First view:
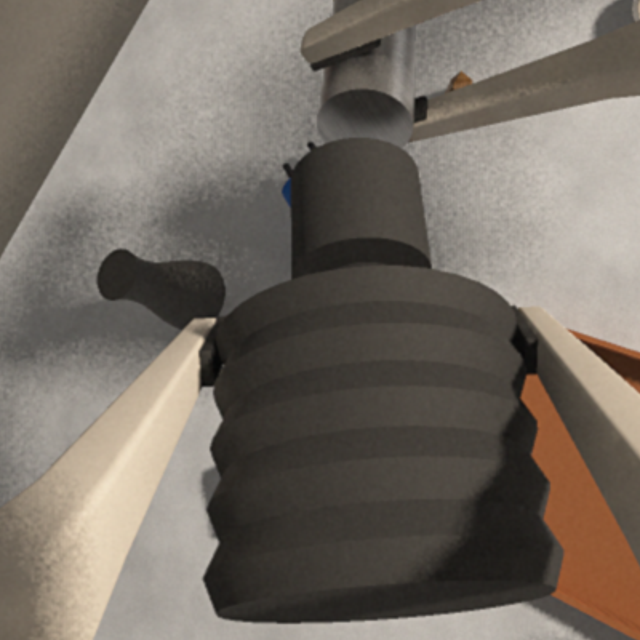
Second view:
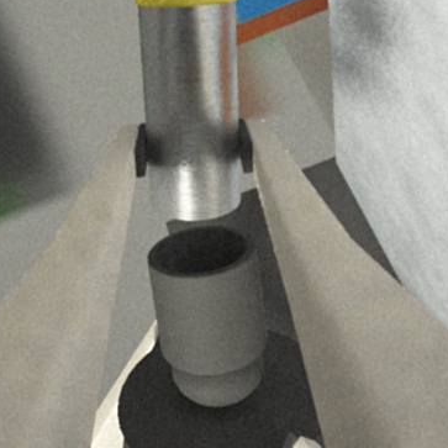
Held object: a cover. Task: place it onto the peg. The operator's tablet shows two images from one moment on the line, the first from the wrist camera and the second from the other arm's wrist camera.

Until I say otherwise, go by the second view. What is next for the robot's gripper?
Tilt the cover's back end 5° left and 5° away from the camera, pivoting on its leading end. Move the cover 0.8 mm left and 1.9 mm towards the camera. Then guide it straight on.

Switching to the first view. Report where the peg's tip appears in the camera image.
(364, 126)

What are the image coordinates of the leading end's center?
(354, 180)

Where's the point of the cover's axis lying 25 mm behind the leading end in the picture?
(362, 278)

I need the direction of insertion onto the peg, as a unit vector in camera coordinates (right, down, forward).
[0.06, -0.82, 0.56]

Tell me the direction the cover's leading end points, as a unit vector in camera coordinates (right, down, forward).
[-0.06, -0.85, 0.53]

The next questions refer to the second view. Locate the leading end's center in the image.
(200, 248)

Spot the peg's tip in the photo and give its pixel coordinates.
(195, 198)

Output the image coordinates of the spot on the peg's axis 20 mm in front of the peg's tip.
(198, 270)

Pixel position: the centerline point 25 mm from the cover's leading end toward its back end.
(213, 338)

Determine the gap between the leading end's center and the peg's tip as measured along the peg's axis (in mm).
15.1

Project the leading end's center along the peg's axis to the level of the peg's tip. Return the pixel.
(198, 194)

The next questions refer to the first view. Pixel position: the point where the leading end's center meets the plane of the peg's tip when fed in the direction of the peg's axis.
(359, 131)

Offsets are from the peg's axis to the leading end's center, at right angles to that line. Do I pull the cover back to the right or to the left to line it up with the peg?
right

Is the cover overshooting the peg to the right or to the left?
left
